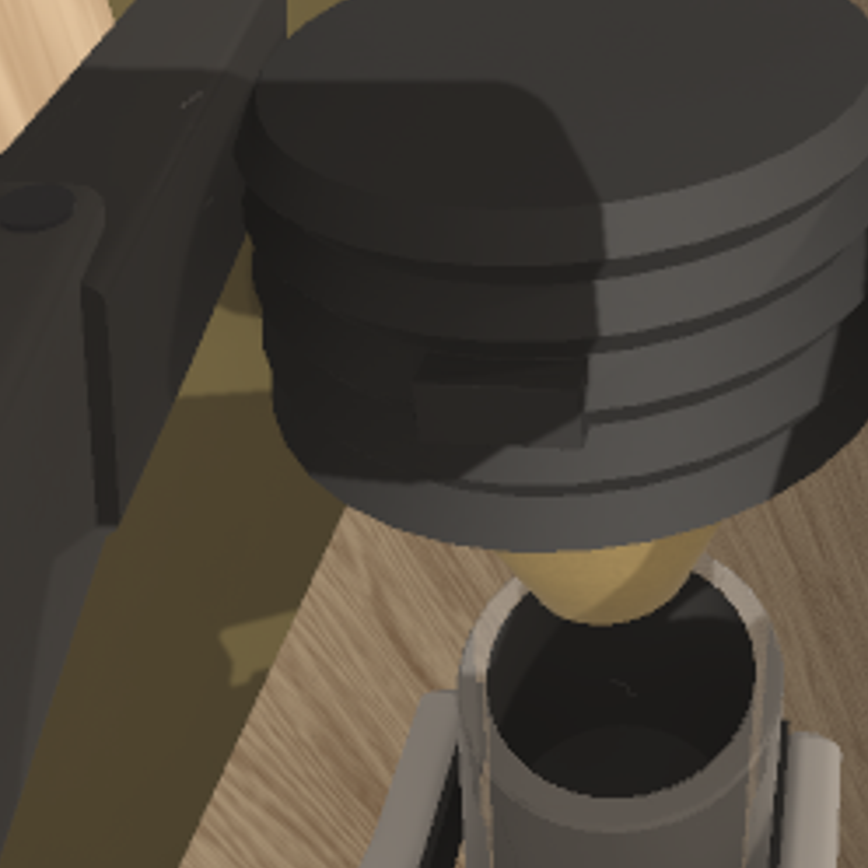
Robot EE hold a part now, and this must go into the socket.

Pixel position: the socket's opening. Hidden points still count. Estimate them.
(622, 666)
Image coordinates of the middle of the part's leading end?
(610, 558)
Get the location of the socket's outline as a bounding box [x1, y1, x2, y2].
[487, 554, 755, 798]
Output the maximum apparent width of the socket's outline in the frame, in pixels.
270
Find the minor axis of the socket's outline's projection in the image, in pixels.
241
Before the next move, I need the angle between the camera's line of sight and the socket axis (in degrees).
37
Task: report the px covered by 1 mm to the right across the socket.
9.8
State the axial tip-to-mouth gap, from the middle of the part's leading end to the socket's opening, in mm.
12.5
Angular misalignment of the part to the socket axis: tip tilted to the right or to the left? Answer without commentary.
Right
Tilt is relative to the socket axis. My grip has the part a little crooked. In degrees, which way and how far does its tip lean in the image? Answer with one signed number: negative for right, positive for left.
-4°
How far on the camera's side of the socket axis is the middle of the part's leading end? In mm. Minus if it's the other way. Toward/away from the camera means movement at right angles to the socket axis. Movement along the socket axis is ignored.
-2.4
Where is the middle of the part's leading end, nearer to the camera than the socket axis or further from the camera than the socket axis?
Further
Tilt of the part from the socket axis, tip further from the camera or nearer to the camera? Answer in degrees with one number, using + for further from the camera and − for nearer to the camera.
-6
